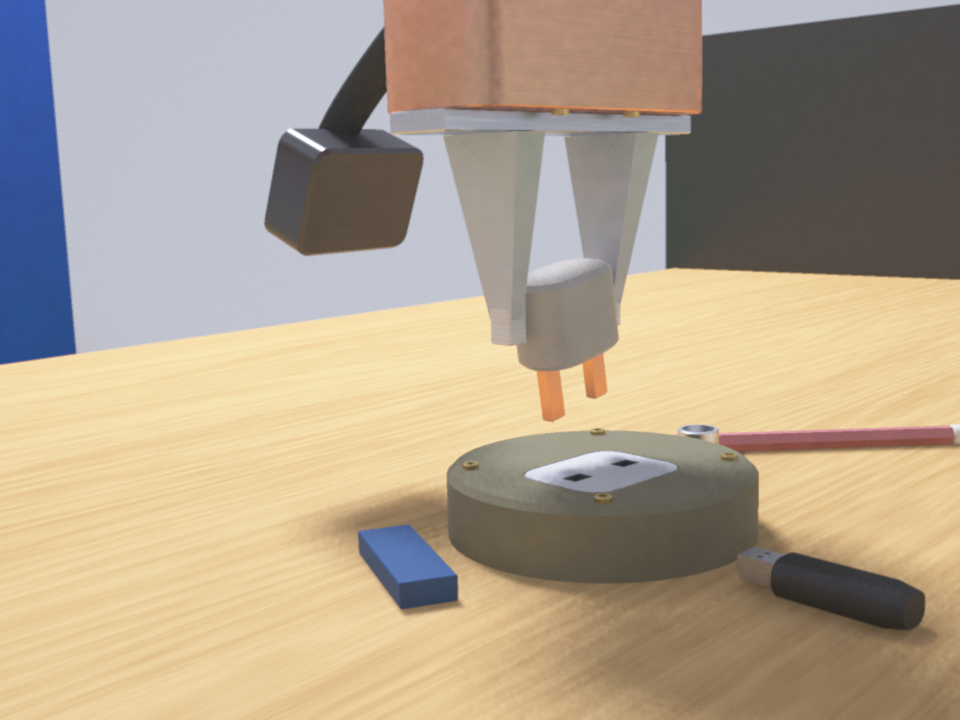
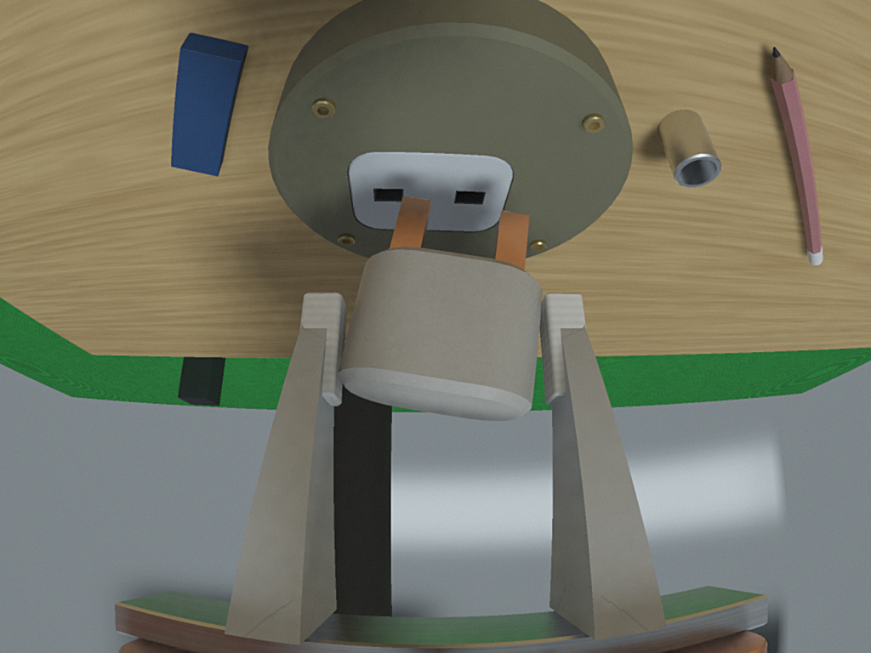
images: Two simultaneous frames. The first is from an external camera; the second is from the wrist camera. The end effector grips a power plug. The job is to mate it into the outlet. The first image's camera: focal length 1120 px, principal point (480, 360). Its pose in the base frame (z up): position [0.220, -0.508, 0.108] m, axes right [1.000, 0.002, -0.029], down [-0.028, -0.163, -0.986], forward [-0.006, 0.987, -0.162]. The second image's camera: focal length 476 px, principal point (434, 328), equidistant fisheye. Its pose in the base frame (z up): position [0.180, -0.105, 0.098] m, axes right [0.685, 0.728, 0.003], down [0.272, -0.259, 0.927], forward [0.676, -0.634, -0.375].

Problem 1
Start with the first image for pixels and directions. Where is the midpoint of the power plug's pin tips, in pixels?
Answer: (576, 407)
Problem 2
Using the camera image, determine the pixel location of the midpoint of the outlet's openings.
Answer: (601, 470)
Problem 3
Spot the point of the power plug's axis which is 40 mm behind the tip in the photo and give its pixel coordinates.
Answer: (561, 285)
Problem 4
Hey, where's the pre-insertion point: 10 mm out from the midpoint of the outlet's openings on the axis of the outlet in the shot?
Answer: (601, 438)
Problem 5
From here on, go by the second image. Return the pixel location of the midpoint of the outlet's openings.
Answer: (429, 196)
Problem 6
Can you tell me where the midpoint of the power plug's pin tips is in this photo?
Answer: (465, 208)
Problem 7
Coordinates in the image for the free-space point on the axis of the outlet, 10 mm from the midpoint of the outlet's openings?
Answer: (429, 226)
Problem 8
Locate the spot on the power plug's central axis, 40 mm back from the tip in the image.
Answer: (436, 380)
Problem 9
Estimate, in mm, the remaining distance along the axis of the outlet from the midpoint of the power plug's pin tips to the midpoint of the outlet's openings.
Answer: 16.2 mm
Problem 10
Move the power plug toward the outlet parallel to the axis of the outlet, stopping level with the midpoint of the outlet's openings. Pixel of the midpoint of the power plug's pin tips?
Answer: (463, 156)
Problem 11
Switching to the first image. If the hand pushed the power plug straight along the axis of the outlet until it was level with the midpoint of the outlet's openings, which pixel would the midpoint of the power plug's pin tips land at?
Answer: (576, 456)
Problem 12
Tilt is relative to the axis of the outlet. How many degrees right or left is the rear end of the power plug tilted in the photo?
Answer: 5.6° left.
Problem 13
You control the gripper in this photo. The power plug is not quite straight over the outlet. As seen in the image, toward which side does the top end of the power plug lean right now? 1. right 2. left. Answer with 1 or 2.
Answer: 2
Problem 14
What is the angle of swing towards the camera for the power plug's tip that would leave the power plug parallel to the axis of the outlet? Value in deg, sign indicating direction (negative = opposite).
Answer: +8.0
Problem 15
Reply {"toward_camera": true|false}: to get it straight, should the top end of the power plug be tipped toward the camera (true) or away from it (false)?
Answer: {"toward_camera": false}
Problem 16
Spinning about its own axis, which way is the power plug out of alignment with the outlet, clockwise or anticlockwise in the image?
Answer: It's out anticlockwise.
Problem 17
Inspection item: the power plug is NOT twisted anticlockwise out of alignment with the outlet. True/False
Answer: False
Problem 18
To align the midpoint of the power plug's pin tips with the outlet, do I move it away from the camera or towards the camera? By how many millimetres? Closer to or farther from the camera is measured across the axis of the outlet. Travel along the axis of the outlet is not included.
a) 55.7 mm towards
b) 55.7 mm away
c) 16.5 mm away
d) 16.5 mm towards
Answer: d
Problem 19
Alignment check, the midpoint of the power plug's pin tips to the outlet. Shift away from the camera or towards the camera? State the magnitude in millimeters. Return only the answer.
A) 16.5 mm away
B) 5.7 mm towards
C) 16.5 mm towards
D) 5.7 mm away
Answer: C
